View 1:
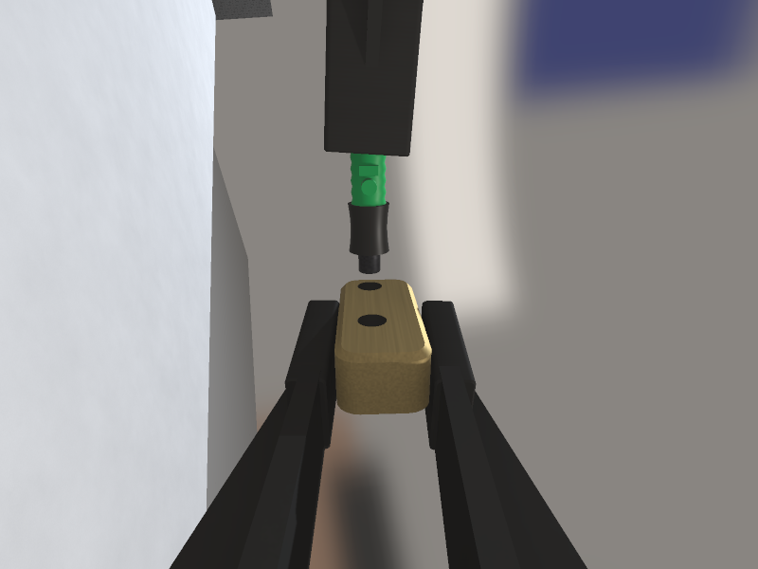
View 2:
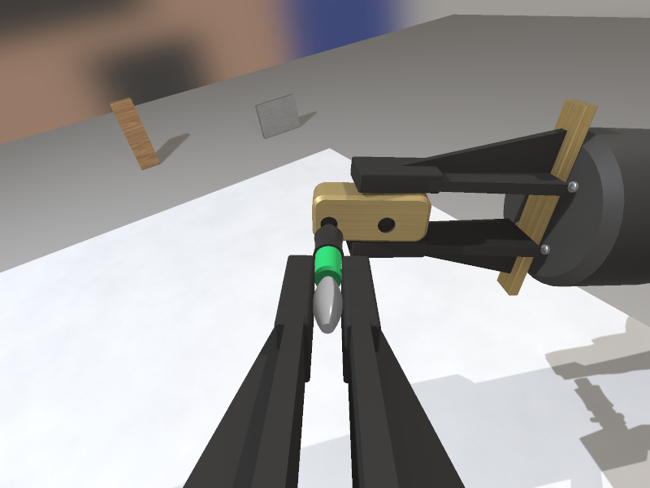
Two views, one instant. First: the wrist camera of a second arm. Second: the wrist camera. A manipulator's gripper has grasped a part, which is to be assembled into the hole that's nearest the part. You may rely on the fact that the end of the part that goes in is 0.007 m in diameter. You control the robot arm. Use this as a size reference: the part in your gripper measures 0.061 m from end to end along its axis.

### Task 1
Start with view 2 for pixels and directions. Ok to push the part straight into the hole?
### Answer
Yes. It's lined up and straight, so slide it straight in.
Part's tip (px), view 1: [369, 270]
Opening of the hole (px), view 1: [369, 286]
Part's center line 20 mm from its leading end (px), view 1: [368, 208]
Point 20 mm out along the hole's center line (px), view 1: [369, 225]
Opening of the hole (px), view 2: [329, 224]
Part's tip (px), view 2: [328, 230]
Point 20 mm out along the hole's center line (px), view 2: [328, 247]
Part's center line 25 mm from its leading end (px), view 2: [328, 262]
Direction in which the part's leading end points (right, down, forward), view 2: [0.02, -0.54, 0.84]
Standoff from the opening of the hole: 5.3 mm
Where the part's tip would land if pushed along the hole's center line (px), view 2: [328, 224]
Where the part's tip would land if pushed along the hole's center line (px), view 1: [369, 286]

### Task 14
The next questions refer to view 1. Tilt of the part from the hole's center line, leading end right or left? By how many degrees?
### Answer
0°
